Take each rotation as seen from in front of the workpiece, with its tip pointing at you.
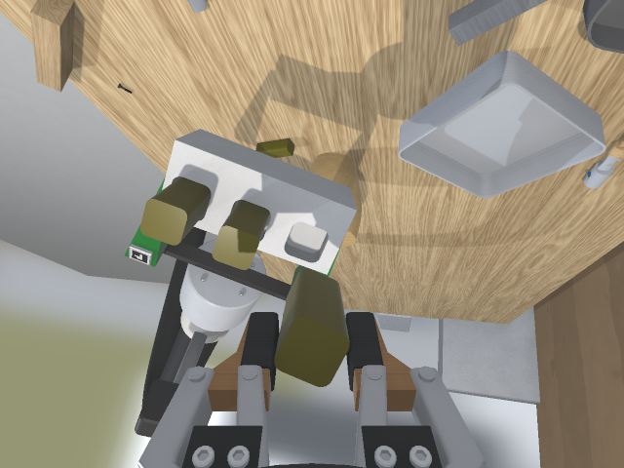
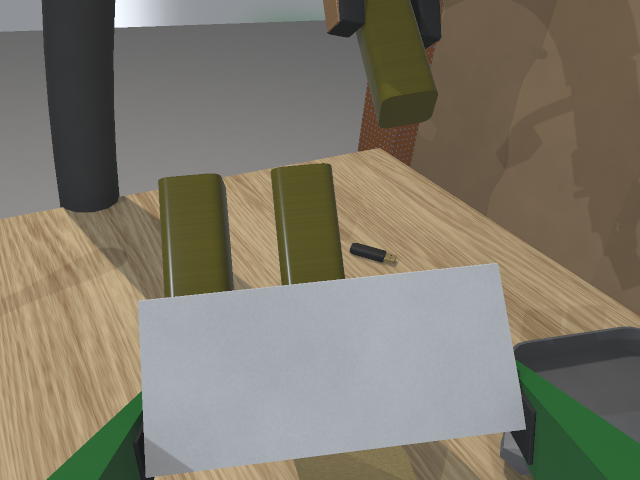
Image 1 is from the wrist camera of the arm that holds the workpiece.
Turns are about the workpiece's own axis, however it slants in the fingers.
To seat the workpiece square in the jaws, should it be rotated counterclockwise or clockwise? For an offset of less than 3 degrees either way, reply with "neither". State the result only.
clockwise
